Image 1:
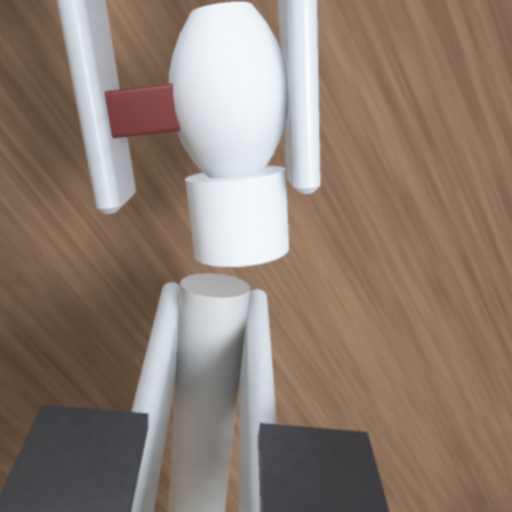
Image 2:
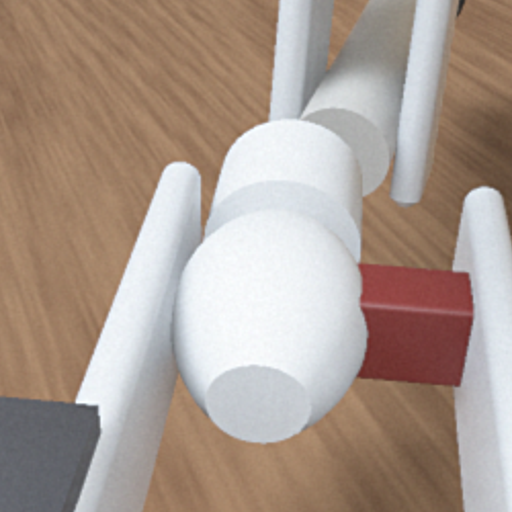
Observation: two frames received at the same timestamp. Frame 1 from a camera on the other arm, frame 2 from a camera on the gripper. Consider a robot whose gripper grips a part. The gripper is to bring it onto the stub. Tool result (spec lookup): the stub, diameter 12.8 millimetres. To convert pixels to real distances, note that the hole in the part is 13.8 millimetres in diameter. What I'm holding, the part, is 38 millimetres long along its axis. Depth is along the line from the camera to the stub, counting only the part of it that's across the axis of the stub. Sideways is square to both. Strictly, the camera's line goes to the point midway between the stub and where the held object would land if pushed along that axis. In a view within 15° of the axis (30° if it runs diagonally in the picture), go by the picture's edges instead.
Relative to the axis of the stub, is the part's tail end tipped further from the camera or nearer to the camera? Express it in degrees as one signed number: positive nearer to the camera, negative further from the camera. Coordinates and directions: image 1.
0

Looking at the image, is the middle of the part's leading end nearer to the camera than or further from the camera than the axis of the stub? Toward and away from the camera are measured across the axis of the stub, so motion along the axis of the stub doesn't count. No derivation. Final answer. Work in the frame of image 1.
Further

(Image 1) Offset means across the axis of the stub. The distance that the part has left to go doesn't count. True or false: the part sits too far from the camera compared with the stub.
True

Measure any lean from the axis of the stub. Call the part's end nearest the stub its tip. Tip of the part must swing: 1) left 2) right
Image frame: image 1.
1

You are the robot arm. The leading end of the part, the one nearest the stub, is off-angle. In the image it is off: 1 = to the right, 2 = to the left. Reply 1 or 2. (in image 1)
1
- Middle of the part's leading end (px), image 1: [241, 253]
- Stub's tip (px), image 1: [215, 284]
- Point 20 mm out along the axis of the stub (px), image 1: [224, 171]
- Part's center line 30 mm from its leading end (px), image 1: [226, 67]
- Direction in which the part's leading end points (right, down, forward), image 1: [0.11, 0.91, 0.40]
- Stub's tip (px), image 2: [338, 155]
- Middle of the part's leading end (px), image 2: [292, 182]
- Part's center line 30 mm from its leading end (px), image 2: [267, 345]
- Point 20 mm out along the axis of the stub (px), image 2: [297, 240]
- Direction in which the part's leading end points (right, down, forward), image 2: [0.07, -0.55, 0.84]
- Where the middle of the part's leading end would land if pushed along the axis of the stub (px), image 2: [304, 159]
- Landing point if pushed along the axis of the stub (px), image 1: [238, 284]

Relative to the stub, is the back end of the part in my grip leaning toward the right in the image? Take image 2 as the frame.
Yes

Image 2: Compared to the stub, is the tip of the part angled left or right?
Left.
